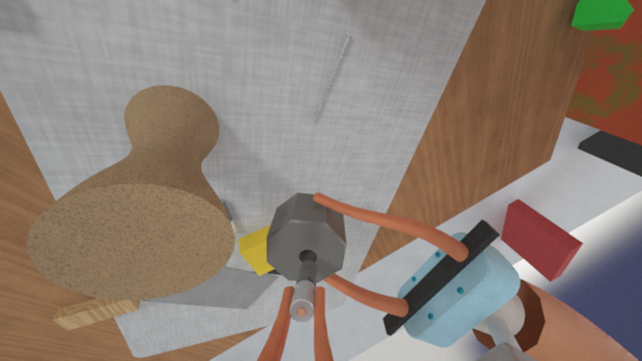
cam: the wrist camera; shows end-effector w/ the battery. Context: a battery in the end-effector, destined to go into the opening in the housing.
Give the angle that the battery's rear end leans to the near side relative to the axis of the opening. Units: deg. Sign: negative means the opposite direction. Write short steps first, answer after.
If it were straight, the battery would be seen about 45° from end-on
It's seen about 24° from end-on
Its rear end leans 45 - 24 = 21° to the near side, so its tip points to the far side
=> 21
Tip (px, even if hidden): (308, 268)
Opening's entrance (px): (307, 256)
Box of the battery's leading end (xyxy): [300, 260, 317, 276]
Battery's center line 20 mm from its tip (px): (306, 284)
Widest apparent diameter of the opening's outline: 19 px
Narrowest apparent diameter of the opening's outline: 14 px
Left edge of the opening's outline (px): (298, 256)
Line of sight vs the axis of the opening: 42°
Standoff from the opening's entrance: 11.7 mm
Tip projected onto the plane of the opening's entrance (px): (309, 254)
